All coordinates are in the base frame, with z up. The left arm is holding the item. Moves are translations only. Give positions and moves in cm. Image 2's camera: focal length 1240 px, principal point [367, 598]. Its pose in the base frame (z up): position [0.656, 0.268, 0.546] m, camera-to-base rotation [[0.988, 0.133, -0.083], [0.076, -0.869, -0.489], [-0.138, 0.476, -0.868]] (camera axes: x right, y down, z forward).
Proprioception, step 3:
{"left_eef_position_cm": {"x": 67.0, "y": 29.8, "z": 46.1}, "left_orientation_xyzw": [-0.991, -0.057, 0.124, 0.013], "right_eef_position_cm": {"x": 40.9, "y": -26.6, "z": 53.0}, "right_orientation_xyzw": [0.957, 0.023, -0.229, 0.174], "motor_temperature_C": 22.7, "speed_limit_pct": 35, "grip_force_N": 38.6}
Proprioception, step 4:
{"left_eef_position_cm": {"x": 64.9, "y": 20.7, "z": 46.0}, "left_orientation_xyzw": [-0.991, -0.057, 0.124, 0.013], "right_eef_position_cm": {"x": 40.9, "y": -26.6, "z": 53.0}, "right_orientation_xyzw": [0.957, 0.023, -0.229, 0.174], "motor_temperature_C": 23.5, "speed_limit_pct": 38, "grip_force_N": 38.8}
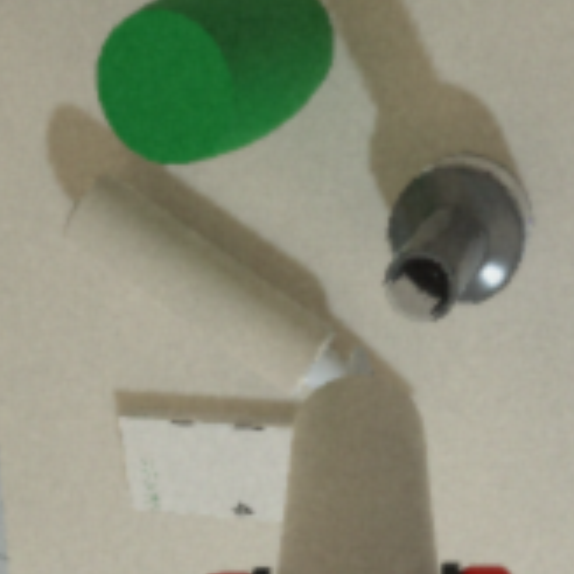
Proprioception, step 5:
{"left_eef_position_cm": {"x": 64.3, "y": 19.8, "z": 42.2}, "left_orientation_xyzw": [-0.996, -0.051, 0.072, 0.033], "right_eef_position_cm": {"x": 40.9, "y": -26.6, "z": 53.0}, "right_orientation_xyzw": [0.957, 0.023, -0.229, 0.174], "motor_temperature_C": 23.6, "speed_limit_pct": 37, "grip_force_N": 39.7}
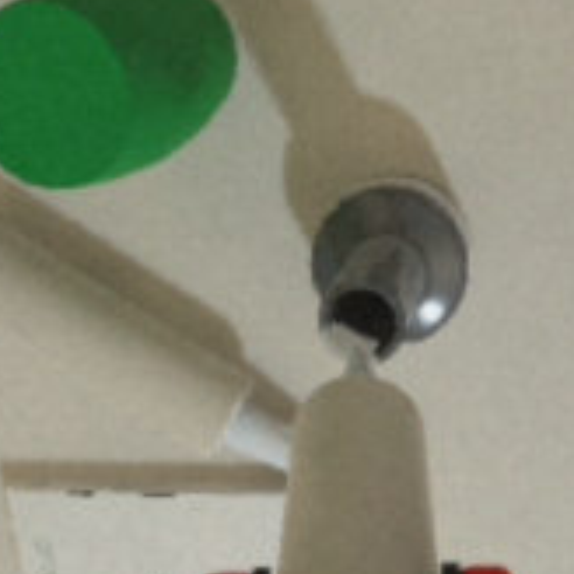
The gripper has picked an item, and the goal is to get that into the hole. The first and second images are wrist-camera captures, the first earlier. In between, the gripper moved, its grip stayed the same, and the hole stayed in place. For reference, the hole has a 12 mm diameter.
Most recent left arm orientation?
[-0.996, -0.051, 0.072, 0.033]
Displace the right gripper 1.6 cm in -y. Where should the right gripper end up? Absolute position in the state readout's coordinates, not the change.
{"x": 40.9, "y": -28.2, "z": 53.0}
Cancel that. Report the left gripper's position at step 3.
{"x": 67.0, "y": 29.8, "z": 46.1}
